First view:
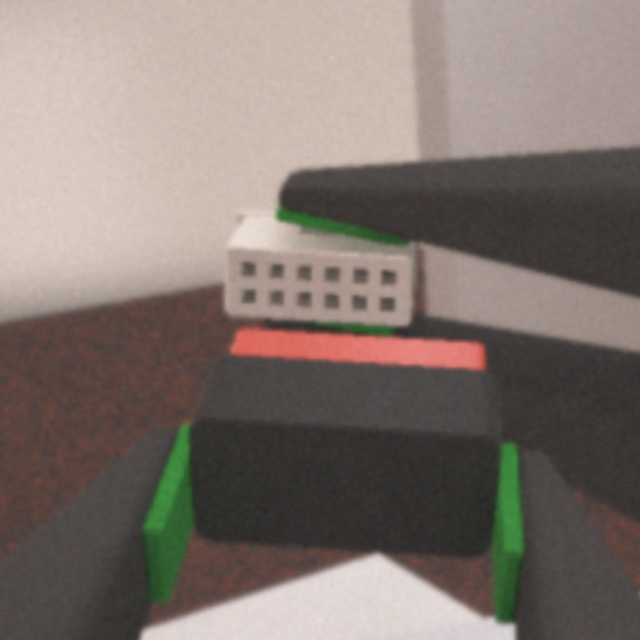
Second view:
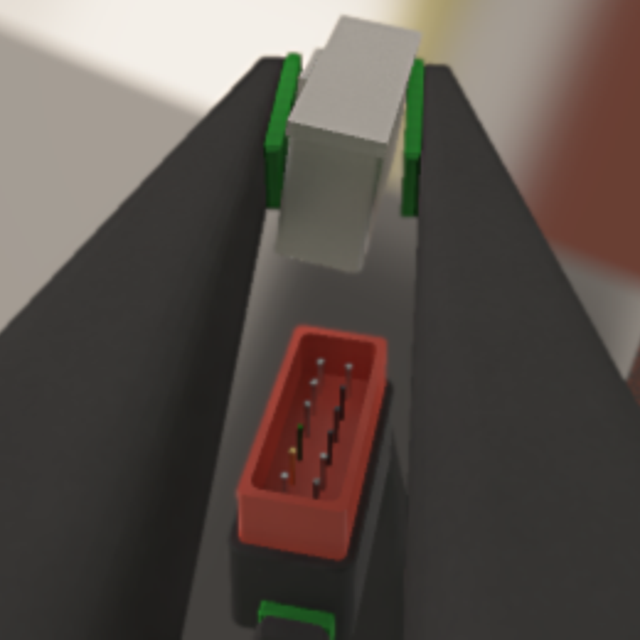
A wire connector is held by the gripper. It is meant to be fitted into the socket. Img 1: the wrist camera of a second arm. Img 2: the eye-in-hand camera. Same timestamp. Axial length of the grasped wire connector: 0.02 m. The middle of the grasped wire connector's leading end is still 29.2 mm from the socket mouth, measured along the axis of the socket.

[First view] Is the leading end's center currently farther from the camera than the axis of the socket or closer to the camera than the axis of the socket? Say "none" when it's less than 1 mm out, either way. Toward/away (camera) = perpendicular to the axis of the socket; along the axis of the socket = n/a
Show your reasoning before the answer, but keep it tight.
The first view: leading end at (318, 287), socket at (359, 385)
The second view: leading end at (339, 199), socket at (318, 409)
Let g be the gap along the axis, d the offset away from the first view's camera, and s the offset to the right in the first view
s ≈ -8.2 mm
In the first view it looks 13.6 mm out along the axis: 0.5 g - 0.86 d - 0.05 s = 13.6
In the second view it looks 26.1 mm out along the axis: 0.7 g - 0.04 d - 0.72 s = 26.1
Solving: g = 28.9 mm, d = 1.5 mm
Answer: farther
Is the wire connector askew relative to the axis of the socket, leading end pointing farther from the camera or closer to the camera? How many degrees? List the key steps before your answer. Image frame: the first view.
Leading end at (318, 287)
10 mm back along its center line: (324, 267)
If it were straight, that would be at (324, 259)
The difference has a component of 6.9 px farther from the camera
At about 5.8 px/mm, that's 6.9 / 5.8 = 1.2 mm
Its rear end leans asin(1.2 / 10) = 7° that way, so its leading end points closer to the camera
Answer: 7° closer
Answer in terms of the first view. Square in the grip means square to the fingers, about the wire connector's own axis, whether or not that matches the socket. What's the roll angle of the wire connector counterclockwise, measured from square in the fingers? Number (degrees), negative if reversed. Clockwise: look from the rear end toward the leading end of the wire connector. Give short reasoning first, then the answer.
Across its leading end, its midline runs from (224, 281) to (411, 292)
Square in the fingers, that would run from (225, 271) to (410, 303)
So it's rolled about 7° clockwise
Answer: -7
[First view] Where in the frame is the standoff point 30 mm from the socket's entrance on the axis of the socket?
(374, 285)
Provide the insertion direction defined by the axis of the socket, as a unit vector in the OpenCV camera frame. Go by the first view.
[-0.04, 0.54, -0.84]
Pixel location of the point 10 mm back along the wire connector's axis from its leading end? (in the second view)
(350, 136)
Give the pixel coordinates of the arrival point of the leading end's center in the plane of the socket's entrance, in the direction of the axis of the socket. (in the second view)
(334, 366)
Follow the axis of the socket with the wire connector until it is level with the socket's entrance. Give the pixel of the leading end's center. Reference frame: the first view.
(294, 383)
